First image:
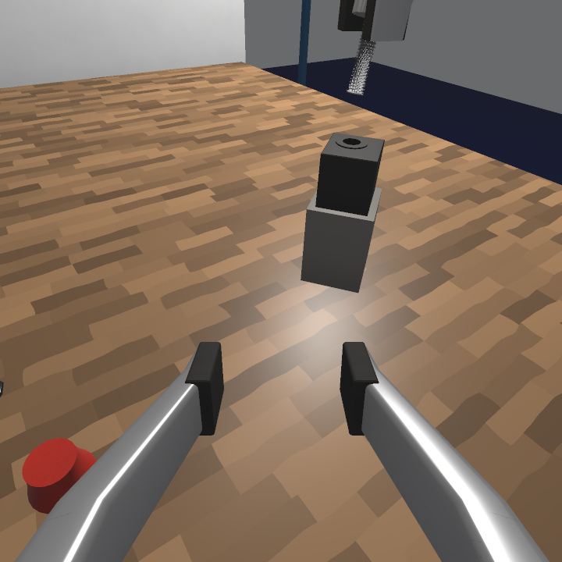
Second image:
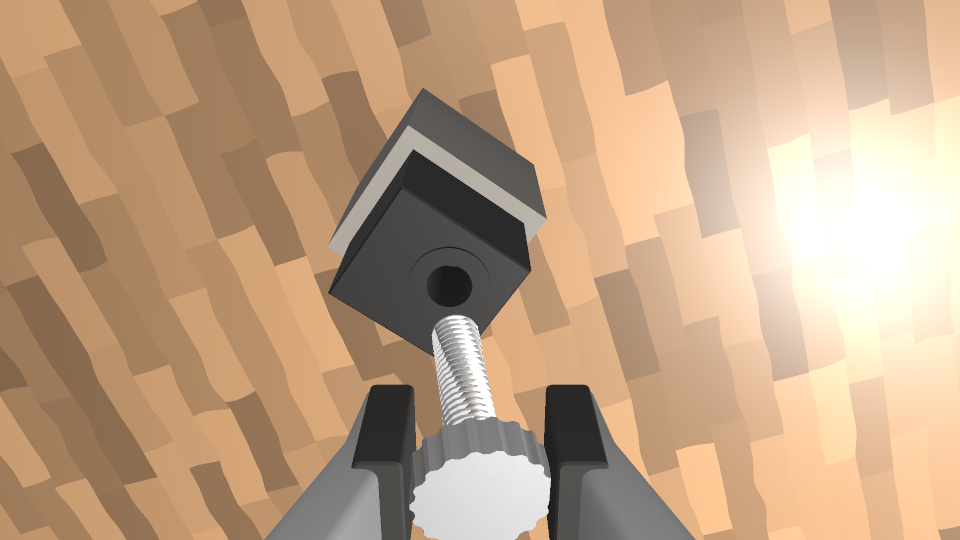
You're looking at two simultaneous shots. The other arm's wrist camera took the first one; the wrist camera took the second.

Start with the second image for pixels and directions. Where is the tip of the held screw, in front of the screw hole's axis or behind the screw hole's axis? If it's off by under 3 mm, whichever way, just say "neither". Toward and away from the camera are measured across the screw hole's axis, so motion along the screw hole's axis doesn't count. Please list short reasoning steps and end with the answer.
The second image: tip at (454, 331), screw hole at (449, 286)
The first image: tip at (354, 93), screw hole at (351, 141)
Let g be the gap along the axis, d the offset away from the second image's camera, and s the offset to the right in the second image
s ≈ 2.4 mm
In the second image it looks 11.3 mm out along the axis: 0.41 g + 0.91 d - 0.01 s = 11.3
In the first image it looks 30.8 mm out along the axis: 0.94 g + 0.14 d + 0.31 s = 30.8
Solving: g = 32.3 mm, d = -2.1 mm
Answer: neither

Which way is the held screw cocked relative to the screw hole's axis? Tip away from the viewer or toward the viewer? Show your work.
Tip at (454, 331)
50 mm back along its center line: (480, 488)
If it were straight, that would be at (447, 450)
The difference has a component of 39.8 px away from the viewer
At about 4.2 px/mm, that's 39.8 / 4.2 = 9.5 mm
Its rear end leans asin(9.5 / 50) = 11° that way, so its tip points toward the viewer
Answer: toward

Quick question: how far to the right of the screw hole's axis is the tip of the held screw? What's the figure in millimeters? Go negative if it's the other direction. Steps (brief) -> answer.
Tip at (454, 331), screw hole at (449, 286)
Gap along the axis ≈ 32.3 mm
Pushed straight in, it lands at (458, 280)
Its miss has a component of 8.3 px to the right
Scale that way ≈ 3.45 px/mm
Offset = 8.3 / 3.45 = 2.4 mm
Answer: 2.4

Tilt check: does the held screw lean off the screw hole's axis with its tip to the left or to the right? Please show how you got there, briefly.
Tip at (454, 331)
50 mm back along its center line: (480, 488)
If it were straight, that would be at (447, 450)
The difference has a component of 36.9 px to the right
At about 5.09 px/mm, that's 36.9 / 5.09 = 7.2 mm
Its rear end leans asin(7.2 / 50) = 8° that way, so its tip points to the left
Answer: left
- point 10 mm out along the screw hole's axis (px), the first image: (353, 127)
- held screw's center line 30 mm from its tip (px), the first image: (367, 43)
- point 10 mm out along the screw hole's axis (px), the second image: (448, 300)
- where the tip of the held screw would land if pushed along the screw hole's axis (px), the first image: (348, 140)

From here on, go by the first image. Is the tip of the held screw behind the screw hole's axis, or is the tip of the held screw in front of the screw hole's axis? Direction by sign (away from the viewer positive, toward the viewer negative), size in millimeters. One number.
1.4

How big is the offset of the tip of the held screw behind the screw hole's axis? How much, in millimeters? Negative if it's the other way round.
1.4
